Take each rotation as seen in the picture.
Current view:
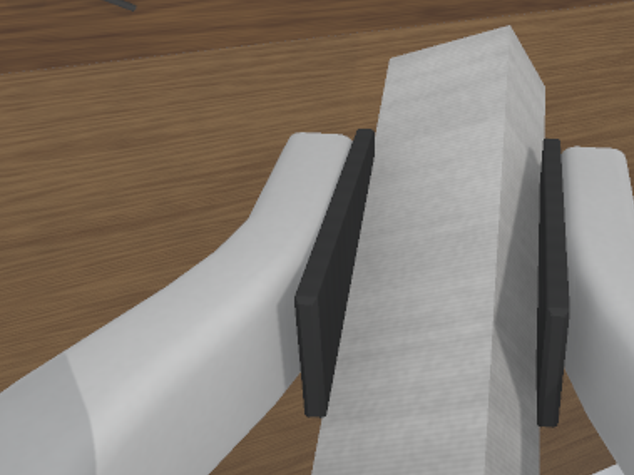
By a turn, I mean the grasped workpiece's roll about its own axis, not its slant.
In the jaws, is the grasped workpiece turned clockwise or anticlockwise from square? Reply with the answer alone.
Anticlockwise
